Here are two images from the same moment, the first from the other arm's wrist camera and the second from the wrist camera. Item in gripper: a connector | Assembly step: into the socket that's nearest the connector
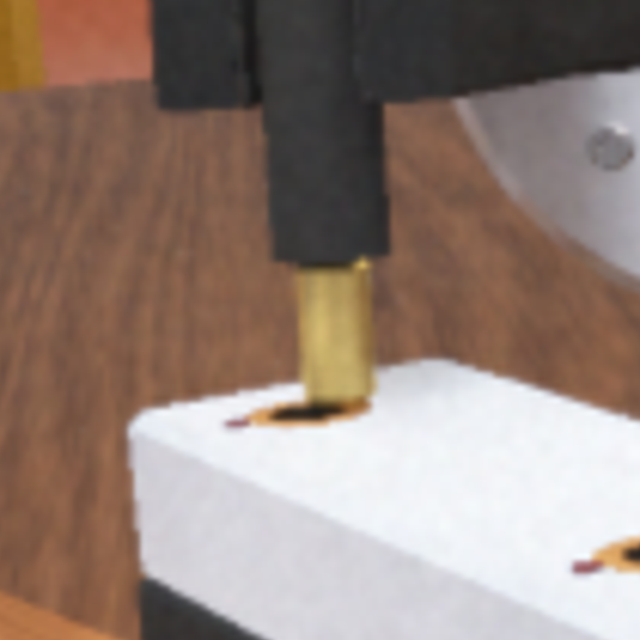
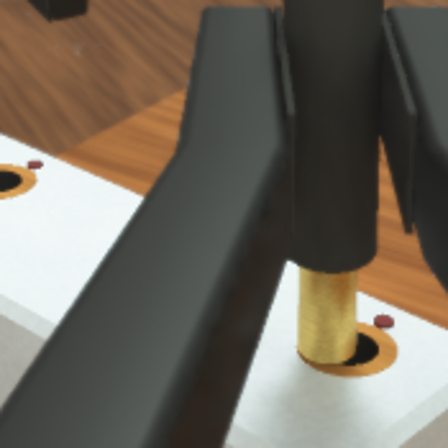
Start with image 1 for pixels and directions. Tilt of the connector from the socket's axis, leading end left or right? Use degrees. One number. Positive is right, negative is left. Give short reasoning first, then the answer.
Leading end at (340, 404)
20 mm back along its center line: (324, 134)
If it were straight, that would be at (317, 137)
The difference has a component of 7.5 px right
At about 13.74 px/mm, that's 7.5 / 13.74 = 0.5 mm
Its rear end leans asin(0.5 / 20) = 1° that way, so its leading end points left
Final answer: -1
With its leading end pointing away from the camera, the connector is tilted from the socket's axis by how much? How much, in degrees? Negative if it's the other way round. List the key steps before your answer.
If it were straight, the connector would be seen about 78° from end-on
It's seen about 82° from end-on
Its rear end leans 82 - 78 = 4° away from the camera, so its leading end points towards the camera
Final answer: -4
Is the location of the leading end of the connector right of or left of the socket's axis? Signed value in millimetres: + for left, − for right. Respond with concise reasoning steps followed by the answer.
Leading end at (340, 404), socket at (308, 413)
Gap along the axis ≈ 0.3 mm
Pushed straight in, it lands at (341, 408)
Its miss has a component of 32.6 px right
Scale that way ≈ 13.57 px/mm
Offset = 32.6 / 13.57 = 2.4 mm
Final answer: -2.4
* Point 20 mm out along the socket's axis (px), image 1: (284, 145)
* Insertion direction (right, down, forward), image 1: [0.10, 0.98, 0.19]
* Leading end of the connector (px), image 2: (326, 353)
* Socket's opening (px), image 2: (347, 348)
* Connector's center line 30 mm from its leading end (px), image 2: (332, 51)
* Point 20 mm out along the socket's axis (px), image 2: (348, 143)
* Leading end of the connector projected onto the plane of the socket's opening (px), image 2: (326, 356)
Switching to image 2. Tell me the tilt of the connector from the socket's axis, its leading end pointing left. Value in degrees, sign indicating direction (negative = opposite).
+1
